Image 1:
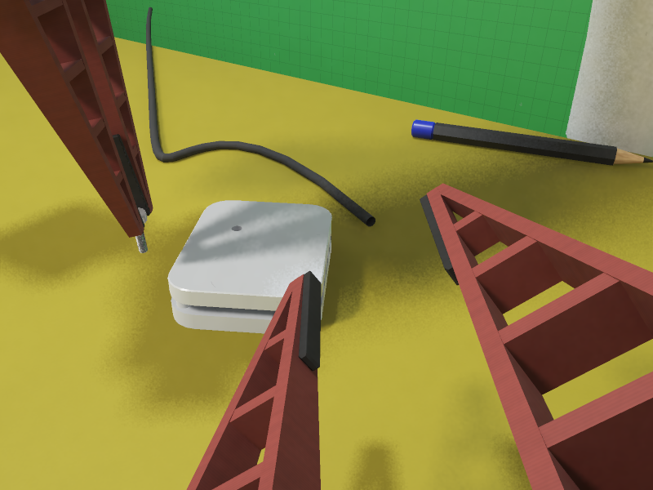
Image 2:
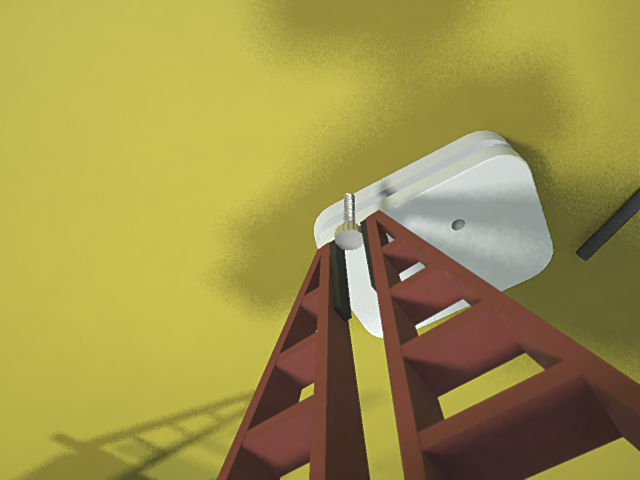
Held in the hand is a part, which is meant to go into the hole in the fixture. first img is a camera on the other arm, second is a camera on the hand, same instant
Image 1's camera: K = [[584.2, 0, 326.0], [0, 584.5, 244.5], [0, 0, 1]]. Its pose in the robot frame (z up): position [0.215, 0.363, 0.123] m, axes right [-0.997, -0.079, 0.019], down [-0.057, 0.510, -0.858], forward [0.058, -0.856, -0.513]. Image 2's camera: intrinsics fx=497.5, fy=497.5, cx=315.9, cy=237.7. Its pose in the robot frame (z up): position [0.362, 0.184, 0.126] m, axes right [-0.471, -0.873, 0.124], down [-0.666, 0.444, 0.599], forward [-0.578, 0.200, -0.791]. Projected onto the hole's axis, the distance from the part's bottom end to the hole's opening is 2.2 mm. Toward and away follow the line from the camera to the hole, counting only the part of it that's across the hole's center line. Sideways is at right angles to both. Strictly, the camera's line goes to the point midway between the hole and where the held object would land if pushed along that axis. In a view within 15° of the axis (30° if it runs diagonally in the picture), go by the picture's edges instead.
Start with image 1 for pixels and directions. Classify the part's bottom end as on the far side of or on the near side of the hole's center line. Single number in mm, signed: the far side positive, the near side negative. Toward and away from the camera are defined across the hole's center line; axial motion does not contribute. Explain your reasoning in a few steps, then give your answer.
Image 1: tip at (143, 250), hole at (236, 228)
Image 2: tip at (349, 196), hole at (458, 224)
Let g be the gap along the axis, d the offset away from image 1's camera, and s the offset to the right in image 1
s ≈ -33.2 mm
In image 1 it looks -5.5 mm out along the axis: 0.87 g + 0.48 d + 0.04 s = -5.5
In image 2 it looks -20.0 mm across the axis (right is positive): 0.97 d + 0.24 s = -20.0
Solving: g = 2.0 mm, d = -12.4 mm
Answer: -12.4
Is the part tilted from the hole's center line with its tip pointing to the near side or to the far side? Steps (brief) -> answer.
Tip at (143, 250)
10 mm back along its center line: (138, 228)
If it were straight, that would be at (139, 224)
The difference has a component of 3.0 px to the near side
At about 1.43 px/mm, that's 3.0 / 1.43 = 2.1 mm
Its rear end leans asin(2.1 / 10) = 12° that way, so its tip points to the far side
Answer: far side
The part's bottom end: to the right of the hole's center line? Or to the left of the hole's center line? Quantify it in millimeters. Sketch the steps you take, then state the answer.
Tip at (143, 250), hole at (236, 228)
Gap along the axis ≈ 2.2 mm
Pushed straight in, it lands at (144, 255)
Its miss has a component of 94.8 px left
Scale that way ≈ 2.85 px/mm
Offset = 94.8 / 2.85 = 33.3 mm
Answer: left, 33.3 mm
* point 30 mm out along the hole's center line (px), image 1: (231, 153)
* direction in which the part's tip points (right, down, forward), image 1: [-0.04, 0.73, 0.68]
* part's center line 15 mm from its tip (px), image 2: (349, 236)
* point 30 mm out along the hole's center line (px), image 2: (501, 296)
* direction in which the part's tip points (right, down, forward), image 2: [0.04, -0.70, 0.71]
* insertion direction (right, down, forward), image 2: [-0.12, -0.60, 0.79]
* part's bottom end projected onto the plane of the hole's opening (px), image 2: (347, 192)
